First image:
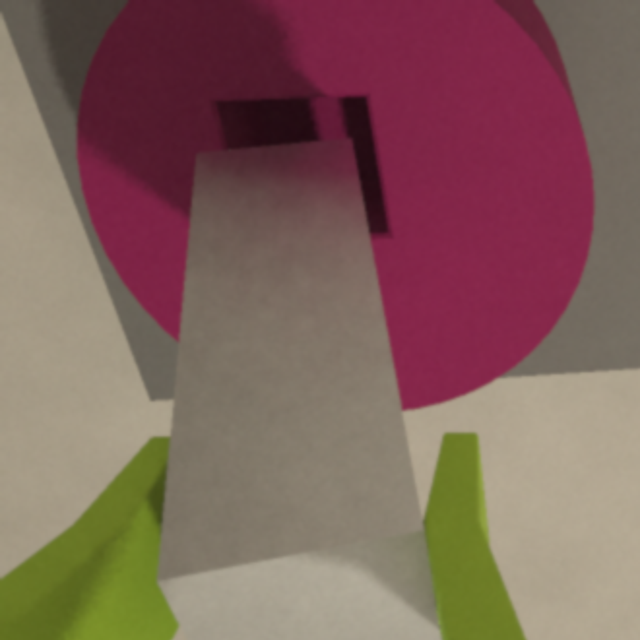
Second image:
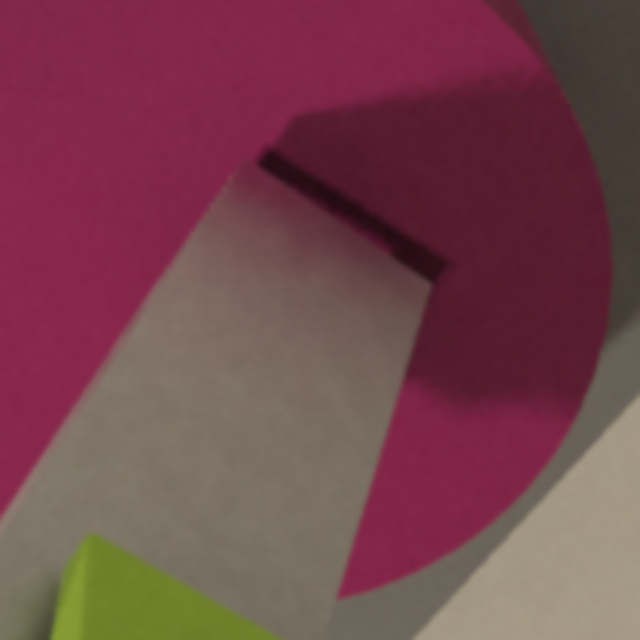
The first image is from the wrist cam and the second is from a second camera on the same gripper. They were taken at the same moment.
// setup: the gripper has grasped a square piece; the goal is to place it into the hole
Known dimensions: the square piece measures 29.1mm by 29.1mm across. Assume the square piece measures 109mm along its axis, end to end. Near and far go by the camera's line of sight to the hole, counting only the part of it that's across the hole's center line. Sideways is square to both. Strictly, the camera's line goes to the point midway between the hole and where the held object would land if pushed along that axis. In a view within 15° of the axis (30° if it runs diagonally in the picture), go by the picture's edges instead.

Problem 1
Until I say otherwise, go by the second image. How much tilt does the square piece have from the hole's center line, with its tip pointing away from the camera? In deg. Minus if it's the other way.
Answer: -6
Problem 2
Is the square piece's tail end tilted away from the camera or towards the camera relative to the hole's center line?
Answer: away
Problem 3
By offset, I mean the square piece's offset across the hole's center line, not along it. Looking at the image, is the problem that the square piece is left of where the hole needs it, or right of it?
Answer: It's left of it.
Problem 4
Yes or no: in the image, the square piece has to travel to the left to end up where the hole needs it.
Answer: No
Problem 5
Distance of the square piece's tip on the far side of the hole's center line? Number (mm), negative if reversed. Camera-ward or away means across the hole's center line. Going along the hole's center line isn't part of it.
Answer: -3.6
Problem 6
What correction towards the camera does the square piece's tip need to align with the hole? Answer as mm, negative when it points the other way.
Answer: -3.6
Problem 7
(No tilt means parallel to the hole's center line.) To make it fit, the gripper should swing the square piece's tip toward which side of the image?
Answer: Left
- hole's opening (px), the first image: [306, 172]
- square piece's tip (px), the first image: [292, 213]
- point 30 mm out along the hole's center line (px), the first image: [283, 230]
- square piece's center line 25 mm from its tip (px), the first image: [296, 276]
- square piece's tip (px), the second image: [277, 298]
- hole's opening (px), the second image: [297, 291]
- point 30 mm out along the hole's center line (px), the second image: [287, 382]
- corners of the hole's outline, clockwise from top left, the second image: [267, 150], [449, 265], [325, 422], [153, 316]
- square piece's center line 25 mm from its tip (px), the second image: [231, 392]
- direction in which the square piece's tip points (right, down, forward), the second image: [0.34, -0.49, 0.80]
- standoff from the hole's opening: 12.2 mm
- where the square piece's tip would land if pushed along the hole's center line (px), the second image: [282, 266]
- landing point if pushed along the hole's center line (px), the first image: [300, 190]
